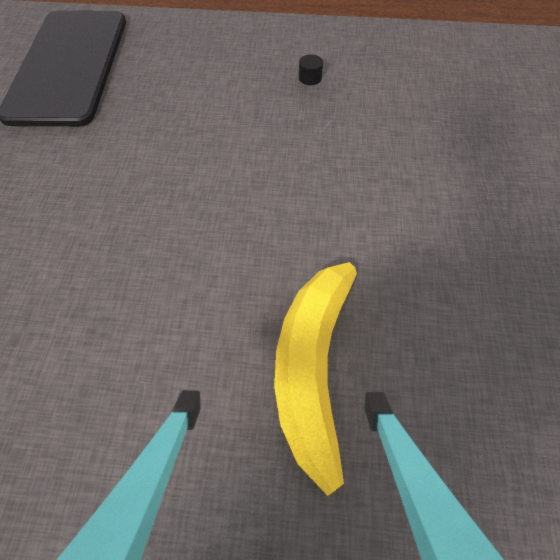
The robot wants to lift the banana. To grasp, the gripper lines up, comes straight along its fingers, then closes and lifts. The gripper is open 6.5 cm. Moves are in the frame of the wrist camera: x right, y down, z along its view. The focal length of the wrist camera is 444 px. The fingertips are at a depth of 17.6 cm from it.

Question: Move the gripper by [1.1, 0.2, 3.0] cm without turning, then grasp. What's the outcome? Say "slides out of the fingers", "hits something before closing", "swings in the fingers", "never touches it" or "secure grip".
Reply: never touches it
